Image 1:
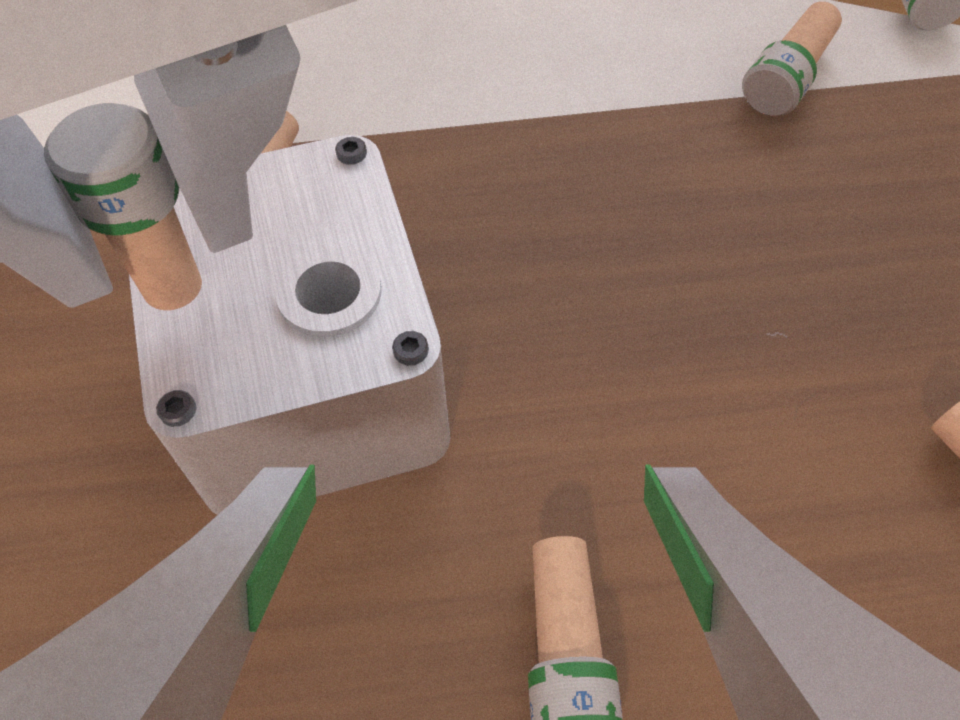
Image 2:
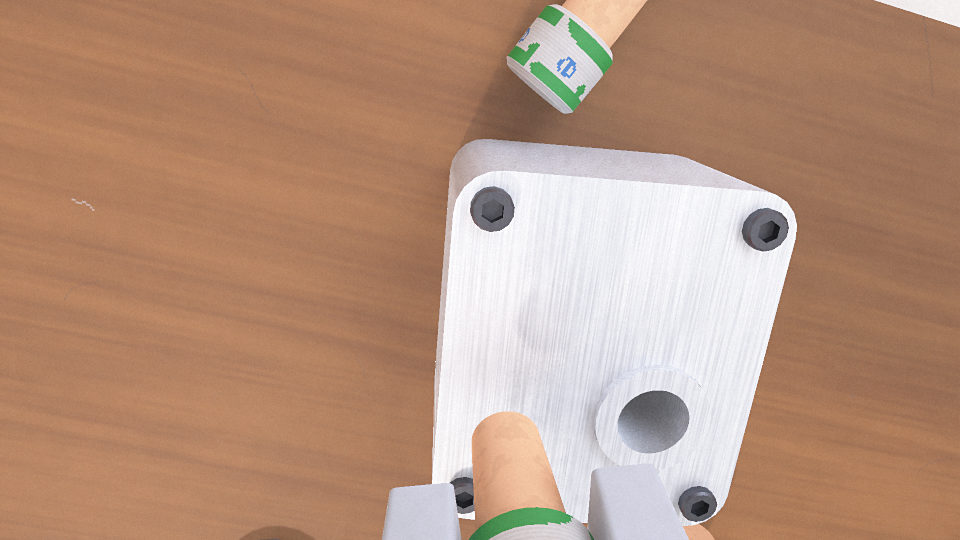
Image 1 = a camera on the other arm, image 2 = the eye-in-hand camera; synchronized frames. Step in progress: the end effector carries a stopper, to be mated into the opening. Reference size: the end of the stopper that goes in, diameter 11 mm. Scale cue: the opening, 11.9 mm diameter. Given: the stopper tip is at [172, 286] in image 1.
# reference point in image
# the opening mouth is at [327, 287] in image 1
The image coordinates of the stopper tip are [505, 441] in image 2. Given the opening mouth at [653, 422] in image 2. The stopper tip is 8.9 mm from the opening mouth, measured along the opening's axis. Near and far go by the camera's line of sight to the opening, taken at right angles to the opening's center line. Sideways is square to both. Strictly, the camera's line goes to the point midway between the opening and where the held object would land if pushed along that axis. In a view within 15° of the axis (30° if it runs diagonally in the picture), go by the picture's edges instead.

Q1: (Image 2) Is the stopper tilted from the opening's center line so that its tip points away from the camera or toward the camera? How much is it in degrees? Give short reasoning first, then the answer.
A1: If it were straight, the stopper would be seen about 35° from end-on
It's seen about 35° from end-on
Its rear end leans 35 - 35 = 0°
Final answer: 0°
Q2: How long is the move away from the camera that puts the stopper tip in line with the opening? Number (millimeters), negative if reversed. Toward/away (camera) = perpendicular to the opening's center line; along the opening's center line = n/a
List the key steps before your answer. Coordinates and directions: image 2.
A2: Image 2: tip at [505, 441], opening at [653, 422]
Image 1: tip at [172, 286], opening at [327, 287]
Let g be the gap along the axis, d the offset away from image 2's camera, and s the offset to the right in image 2
s ≈ -22.2 mm
In image 2 it looks -7.1 mm out along the axis: 0.61 g + 0.78 d + 0.13 s = -7.1
In image 1 it looks 6.8 mm out along the axis: 0.61 g - 0.72 d + 0.33 s = 6.8
Solving: g = 8.7 mm, d = -12.2 mm
Final answer: 12.2
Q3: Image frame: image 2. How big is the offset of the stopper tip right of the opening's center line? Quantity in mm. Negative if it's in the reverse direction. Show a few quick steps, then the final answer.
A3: Tip at [505, 441], opening at [653, 422]
Gap along the axis ≈ 8.9 mm
Pushed straight in, it lands at [500, 408]
Its miss has a component of 138.3 px left
Scale that way ≈ 6.24 px/mm
Offset = 138.3 / 6.24 = 22.2 mm
Final answer: -22.2
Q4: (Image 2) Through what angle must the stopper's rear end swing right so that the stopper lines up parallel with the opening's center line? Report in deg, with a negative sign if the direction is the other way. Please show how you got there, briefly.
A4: Tip at [505, 441]
10 mm back along its center line: [514, 486]
If it were straight, that would be at [513, 486]
The difference has a component of 0.9 px right
At about 7.66 px/mm, that's 0.9 / 7.66 = 0.1 mm
Its rear end leans asin(0.1 / 10) = 1° that way, so its tip points left
Final answer: -1
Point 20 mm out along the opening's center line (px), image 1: [307, 214]
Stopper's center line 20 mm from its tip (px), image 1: [133, 208]
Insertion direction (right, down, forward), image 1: [0.02, 0.52, 0.85]
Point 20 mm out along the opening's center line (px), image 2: [702, 507]
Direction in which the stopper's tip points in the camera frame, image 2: [-0.07, -0.33, 0.94]
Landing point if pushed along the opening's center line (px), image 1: [187, 315]
